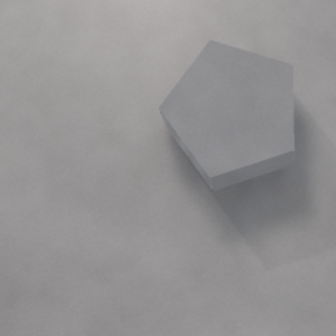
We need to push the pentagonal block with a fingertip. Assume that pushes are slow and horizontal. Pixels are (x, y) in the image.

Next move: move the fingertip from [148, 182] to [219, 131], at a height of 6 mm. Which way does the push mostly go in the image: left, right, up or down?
right

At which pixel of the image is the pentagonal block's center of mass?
[233, 117]

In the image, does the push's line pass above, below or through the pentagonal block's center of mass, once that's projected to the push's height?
Through it

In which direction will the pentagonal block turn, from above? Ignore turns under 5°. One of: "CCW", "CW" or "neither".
neither
